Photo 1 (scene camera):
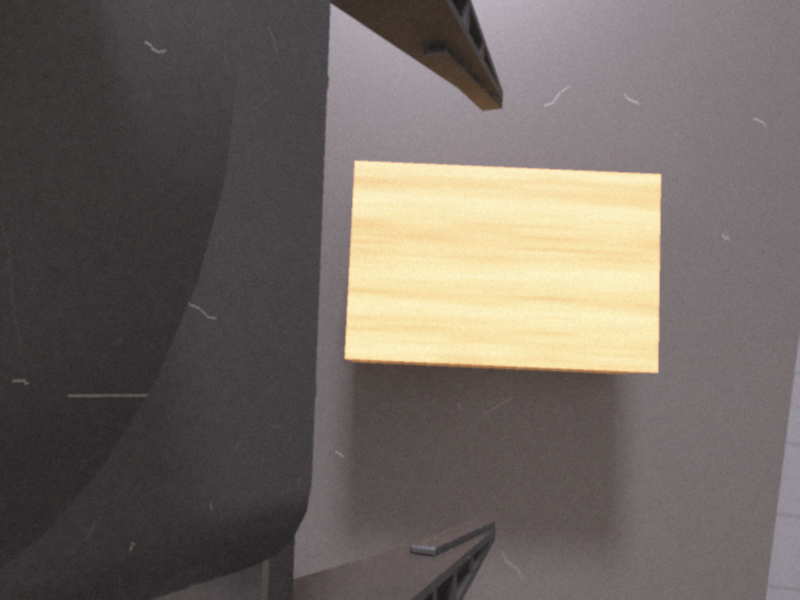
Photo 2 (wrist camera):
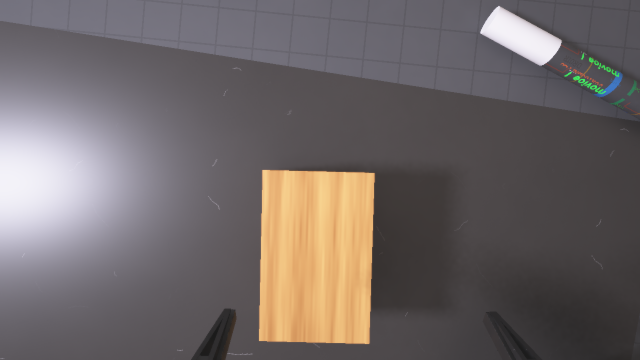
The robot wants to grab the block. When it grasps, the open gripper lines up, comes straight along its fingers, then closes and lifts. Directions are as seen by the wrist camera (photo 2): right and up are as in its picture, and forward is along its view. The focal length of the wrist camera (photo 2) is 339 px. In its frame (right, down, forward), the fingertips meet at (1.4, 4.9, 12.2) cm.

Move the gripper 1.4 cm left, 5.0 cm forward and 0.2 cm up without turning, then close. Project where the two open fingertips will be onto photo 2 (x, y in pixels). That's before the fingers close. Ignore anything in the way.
(232, 271) and (407, 273)

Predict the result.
It's held firmly, and lifts cleanly.

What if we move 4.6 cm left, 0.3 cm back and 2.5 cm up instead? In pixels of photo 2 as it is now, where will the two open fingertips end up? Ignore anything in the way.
(102, 246) and (356, 249)

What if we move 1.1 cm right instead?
(267, 313) and (515, 316)

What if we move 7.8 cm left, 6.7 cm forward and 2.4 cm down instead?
(126, 309) and (286, 311)

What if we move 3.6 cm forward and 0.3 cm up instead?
(255, 277) and (446, 279)
